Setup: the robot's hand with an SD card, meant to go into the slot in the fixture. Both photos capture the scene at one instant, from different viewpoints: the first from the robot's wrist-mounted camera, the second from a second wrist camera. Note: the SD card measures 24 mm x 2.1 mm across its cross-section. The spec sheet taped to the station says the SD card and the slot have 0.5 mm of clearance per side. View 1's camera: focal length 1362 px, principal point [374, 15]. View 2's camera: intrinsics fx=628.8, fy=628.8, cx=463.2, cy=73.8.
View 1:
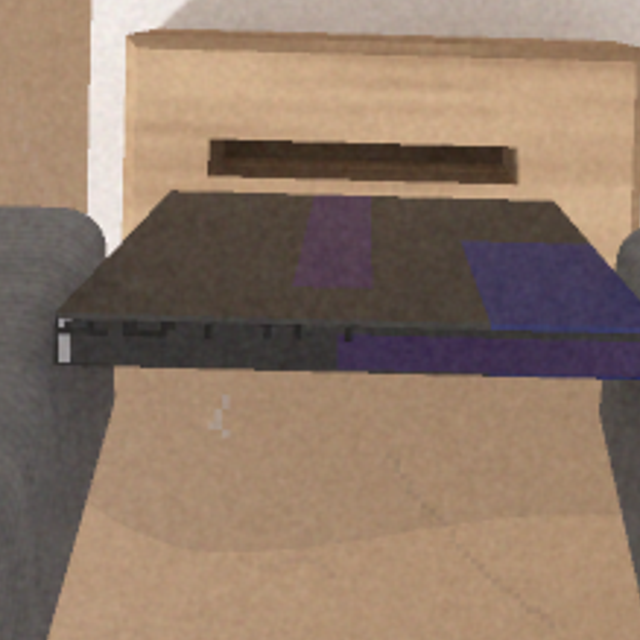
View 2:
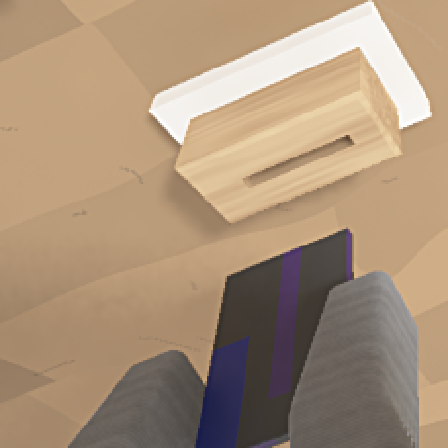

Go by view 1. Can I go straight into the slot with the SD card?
Yes. It's lined up and straight, so push it straight in.
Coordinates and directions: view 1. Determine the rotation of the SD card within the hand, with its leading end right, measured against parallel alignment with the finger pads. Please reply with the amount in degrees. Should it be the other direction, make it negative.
0
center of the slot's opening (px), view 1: [363, 161]
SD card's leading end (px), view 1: [362, 211]
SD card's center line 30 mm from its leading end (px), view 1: [359, 334]
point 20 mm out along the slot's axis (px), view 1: [362, 201]
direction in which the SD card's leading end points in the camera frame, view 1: [-0.01, -0.02, 1.00]
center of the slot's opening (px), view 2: [298, 161]
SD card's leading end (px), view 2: [289, 254]
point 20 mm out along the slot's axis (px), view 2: [291, 237]
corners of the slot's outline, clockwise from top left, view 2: [241, 179], [348, 134], [355, 144], [249, 188]
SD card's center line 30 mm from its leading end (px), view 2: [273, 428]
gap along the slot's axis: 23.9 mm
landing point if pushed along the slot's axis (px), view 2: [298, 161]
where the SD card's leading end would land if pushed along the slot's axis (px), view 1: [363, 161]
